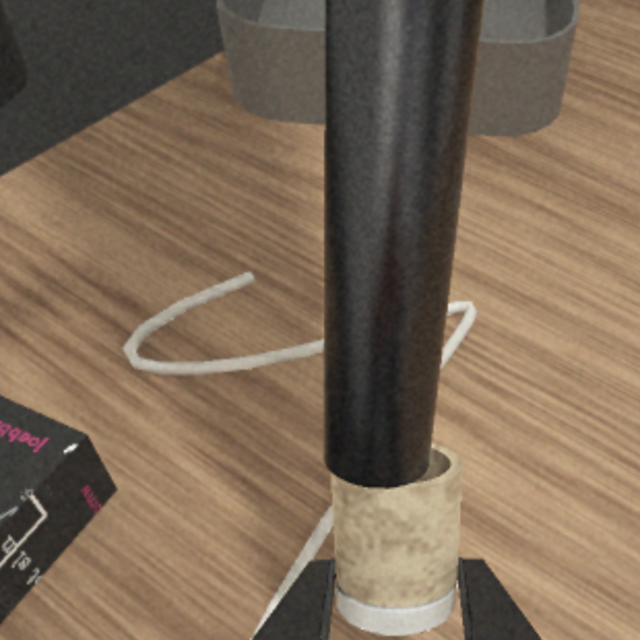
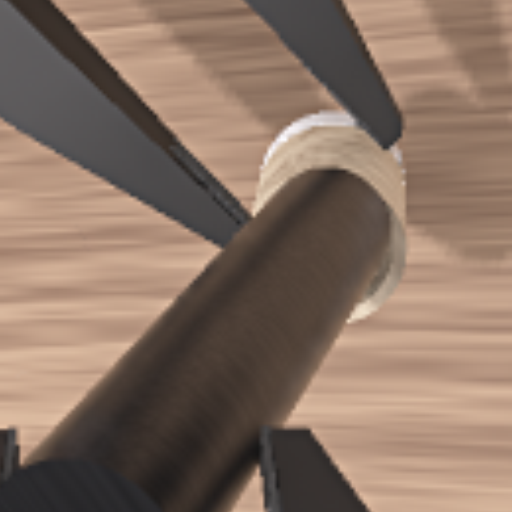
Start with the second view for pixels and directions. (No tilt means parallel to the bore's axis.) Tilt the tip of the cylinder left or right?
Left
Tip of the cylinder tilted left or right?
Right
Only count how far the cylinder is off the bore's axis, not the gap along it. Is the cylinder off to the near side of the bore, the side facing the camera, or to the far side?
near
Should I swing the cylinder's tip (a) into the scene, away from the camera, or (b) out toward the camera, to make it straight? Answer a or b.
b
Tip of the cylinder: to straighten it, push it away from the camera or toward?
Toward
